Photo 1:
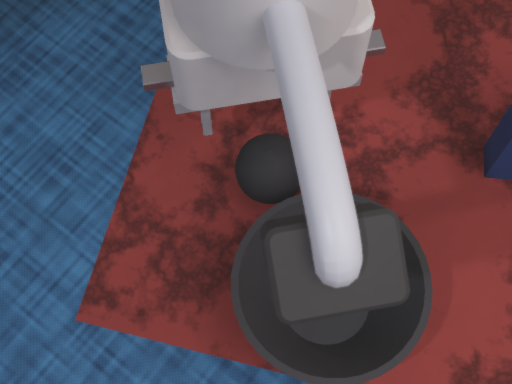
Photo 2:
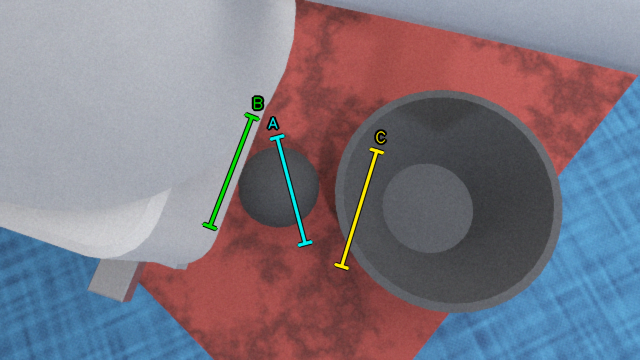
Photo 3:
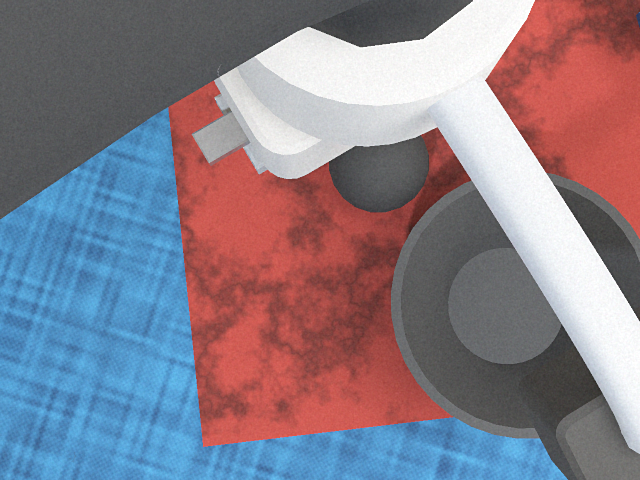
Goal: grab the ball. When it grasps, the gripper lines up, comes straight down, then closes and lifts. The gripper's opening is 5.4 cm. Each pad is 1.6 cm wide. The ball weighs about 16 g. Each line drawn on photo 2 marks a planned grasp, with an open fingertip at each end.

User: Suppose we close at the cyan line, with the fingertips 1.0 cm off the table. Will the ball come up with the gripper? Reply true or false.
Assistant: true
